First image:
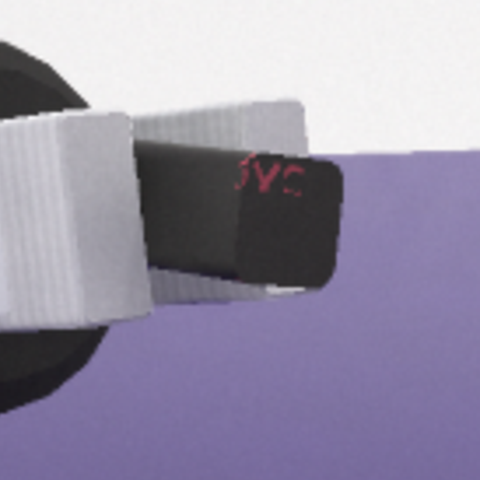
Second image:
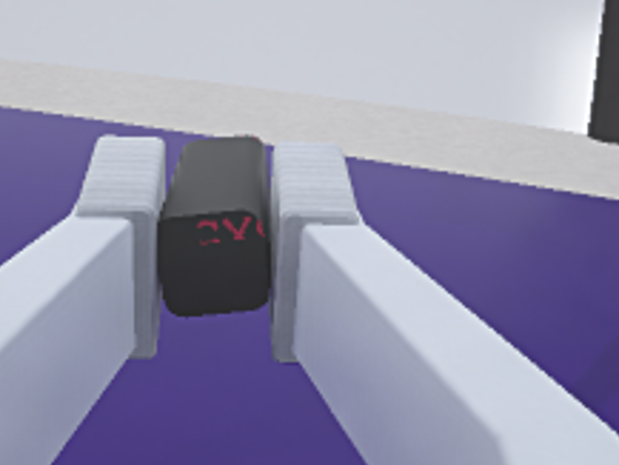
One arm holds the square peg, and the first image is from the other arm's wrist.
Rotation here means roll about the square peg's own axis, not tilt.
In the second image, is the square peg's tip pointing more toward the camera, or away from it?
Away
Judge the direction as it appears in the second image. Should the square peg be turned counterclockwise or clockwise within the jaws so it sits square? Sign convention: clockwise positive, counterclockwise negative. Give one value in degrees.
9
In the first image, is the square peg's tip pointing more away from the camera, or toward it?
Toward
